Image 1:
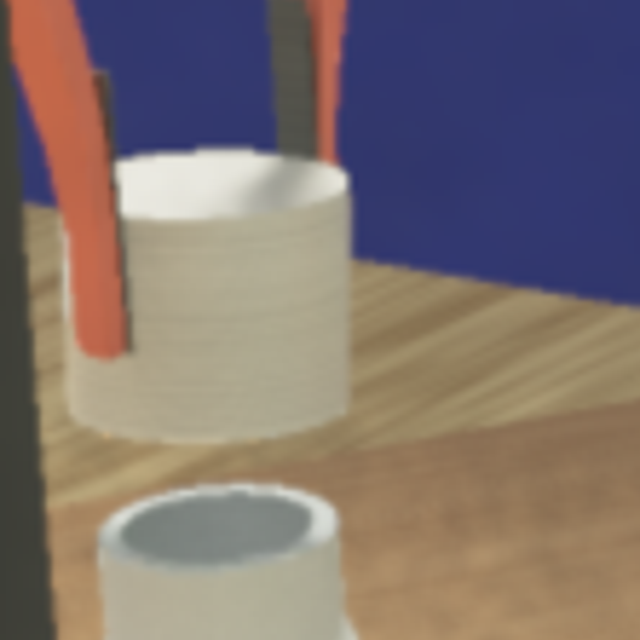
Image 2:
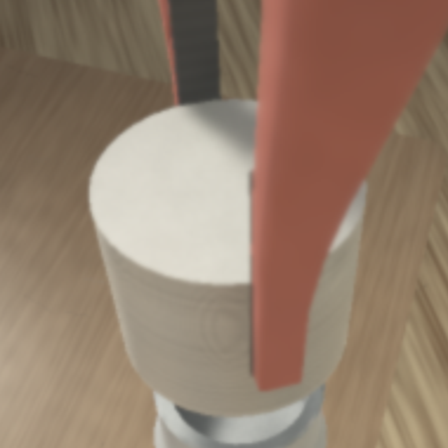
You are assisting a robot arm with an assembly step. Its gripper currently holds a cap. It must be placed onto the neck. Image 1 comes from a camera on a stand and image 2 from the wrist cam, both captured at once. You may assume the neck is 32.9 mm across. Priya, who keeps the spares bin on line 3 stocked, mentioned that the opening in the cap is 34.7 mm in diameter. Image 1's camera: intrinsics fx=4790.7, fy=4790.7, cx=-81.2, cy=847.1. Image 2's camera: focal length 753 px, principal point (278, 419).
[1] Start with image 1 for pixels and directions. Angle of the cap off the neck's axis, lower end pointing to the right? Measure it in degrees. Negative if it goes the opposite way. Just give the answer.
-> -3
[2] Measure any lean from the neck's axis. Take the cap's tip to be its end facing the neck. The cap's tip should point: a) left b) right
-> b
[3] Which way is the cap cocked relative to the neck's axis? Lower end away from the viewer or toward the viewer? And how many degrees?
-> 3 degrees toward
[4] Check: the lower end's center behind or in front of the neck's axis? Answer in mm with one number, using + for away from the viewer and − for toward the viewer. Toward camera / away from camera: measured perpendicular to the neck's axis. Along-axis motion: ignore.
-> +1
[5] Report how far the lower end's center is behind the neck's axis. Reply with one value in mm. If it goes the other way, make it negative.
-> +1
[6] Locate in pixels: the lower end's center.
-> (209, 405)
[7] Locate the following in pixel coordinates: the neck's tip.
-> (216, 525)
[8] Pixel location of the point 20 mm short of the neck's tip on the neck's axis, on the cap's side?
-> (204, 386)
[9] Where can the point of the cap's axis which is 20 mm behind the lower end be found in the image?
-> (205, 260)
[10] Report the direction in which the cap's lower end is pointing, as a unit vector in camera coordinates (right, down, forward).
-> [0.05, 0.94, 0.35]
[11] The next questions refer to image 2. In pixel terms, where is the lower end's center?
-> (236, 325)
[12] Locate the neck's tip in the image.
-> (239, 381)
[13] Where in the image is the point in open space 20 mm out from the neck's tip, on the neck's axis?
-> (237, 318)
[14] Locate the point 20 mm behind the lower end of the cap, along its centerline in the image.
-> (231, 238)
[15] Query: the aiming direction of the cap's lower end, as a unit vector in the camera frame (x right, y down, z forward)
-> [-0.01, 0.55, 0.84]
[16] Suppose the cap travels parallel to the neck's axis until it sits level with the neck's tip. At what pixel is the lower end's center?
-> (238, 378)
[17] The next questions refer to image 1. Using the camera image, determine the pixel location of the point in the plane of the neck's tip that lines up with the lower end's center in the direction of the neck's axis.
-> (218, 524)
